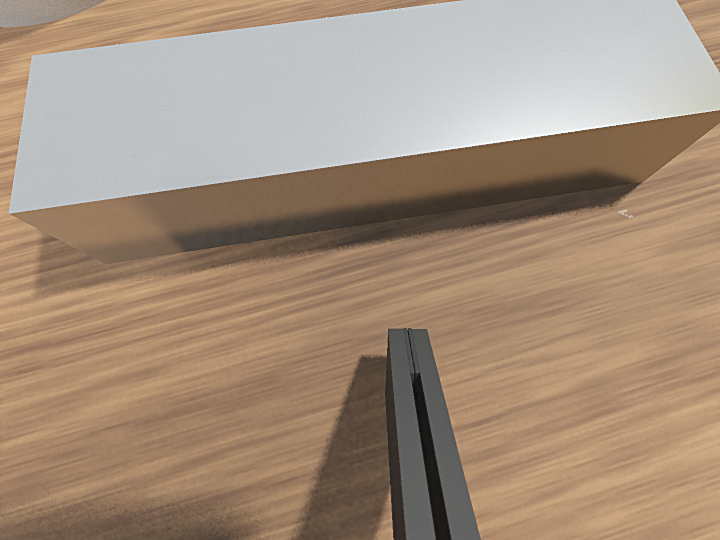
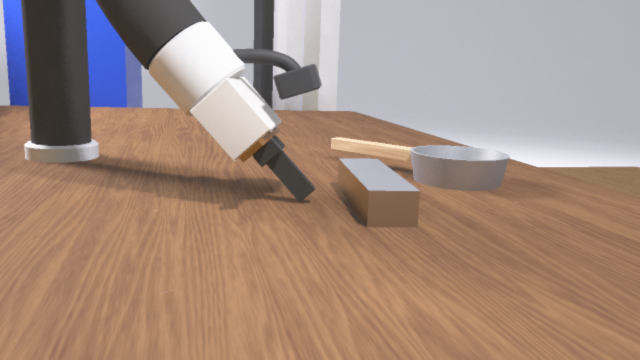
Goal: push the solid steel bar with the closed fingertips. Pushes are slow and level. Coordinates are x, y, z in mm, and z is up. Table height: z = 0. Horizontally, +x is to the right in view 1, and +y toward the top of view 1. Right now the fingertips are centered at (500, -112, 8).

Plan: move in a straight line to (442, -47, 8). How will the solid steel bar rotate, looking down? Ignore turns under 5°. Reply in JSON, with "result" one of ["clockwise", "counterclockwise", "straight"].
{"result": "clockwise"}

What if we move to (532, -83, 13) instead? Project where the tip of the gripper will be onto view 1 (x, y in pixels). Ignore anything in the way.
(529, 243)
